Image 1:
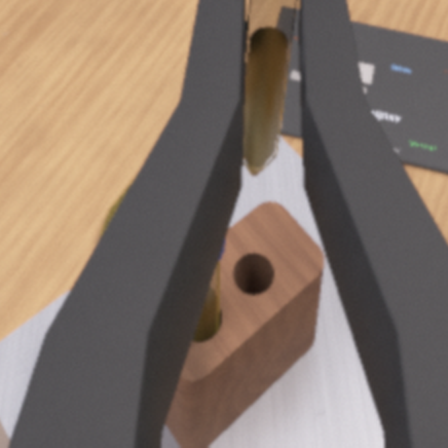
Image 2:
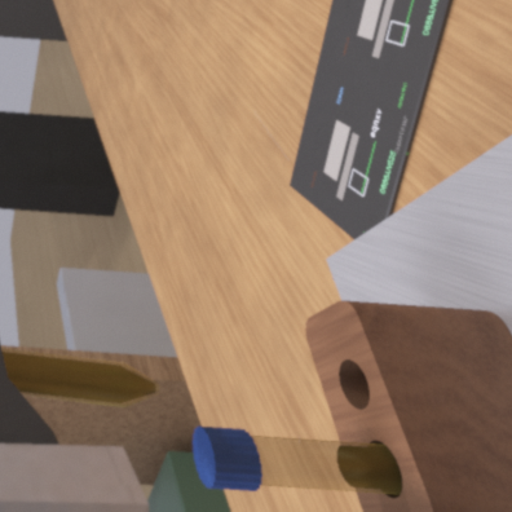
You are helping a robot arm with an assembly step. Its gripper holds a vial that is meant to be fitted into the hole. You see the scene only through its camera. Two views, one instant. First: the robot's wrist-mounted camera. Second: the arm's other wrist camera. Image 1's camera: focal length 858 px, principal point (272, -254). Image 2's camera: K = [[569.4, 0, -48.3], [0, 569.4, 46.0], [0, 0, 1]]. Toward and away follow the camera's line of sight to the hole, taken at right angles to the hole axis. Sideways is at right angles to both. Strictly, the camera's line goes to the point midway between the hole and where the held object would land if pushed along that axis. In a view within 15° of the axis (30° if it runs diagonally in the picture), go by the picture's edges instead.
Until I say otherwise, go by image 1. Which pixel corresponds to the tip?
(254, 171)

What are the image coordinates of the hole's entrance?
(253, 273)

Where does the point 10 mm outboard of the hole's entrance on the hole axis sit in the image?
(254, 249)

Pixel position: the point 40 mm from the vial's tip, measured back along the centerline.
(269, 35)

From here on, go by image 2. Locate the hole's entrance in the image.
(353, 384)

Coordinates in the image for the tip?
(158, 388)

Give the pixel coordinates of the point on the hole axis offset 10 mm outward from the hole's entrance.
(310, 381)

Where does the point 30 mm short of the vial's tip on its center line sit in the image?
(22, 372)

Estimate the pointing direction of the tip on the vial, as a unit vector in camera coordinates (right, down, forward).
[0.99, 0.11, 0.00]

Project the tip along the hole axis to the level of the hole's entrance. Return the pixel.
(370, 402)

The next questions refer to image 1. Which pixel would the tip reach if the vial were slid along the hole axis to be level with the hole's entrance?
(248, 296)

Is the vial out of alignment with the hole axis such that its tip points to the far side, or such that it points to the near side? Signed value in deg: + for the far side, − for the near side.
-0.6

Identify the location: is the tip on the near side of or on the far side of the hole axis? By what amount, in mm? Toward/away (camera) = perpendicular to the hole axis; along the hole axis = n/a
Near side, 5.3 mm

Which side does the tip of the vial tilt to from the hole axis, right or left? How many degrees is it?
Left, 2.4°

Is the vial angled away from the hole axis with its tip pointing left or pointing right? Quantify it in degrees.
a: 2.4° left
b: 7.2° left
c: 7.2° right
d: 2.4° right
a
